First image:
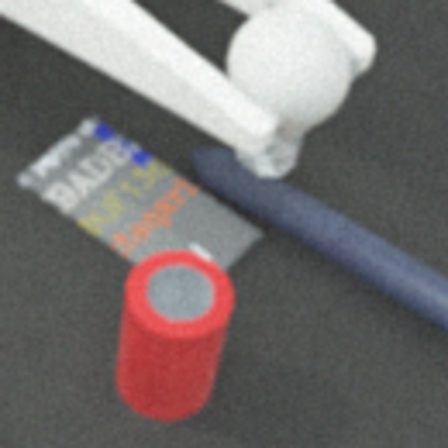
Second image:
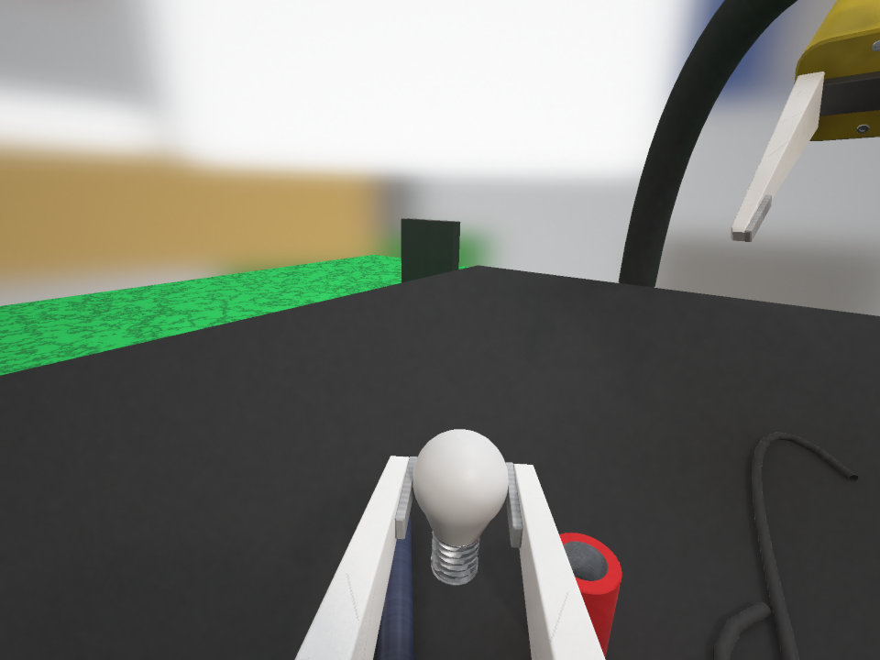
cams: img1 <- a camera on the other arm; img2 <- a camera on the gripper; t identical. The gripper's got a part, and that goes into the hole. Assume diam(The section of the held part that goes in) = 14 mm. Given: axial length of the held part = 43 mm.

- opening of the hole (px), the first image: x=180, y=292
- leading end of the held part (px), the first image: x=266, y=154
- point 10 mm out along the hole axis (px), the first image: x=184, y=265
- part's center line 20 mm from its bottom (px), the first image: x=281, y=98
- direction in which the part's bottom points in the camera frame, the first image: [0.03, 0.51, 0.86]
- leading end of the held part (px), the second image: x=453, y=567
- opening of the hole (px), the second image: x=582, y=560
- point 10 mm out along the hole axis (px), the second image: x=586, y=534
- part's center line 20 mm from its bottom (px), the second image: x=458, y=509
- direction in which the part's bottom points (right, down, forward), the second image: [-0.05, 0.96, 0.26]
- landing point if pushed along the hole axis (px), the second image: x=453, y=580
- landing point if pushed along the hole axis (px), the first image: x=263, y=168

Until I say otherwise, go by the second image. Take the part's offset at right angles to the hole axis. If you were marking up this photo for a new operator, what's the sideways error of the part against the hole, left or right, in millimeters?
Left, 38 mm

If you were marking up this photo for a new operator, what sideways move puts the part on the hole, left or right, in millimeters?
Right, 38 mm

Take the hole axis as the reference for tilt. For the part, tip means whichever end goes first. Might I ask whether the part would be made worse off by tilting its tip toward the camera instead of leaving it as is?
Yes

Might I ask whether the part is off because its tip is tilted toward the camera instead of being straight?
Yes

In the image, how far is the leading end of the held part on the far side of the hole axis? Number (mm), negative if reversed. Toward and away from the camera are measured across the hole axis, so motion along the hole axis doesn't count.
-19

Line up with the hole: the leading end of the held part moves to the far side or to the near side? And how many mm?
19 mm to the far side
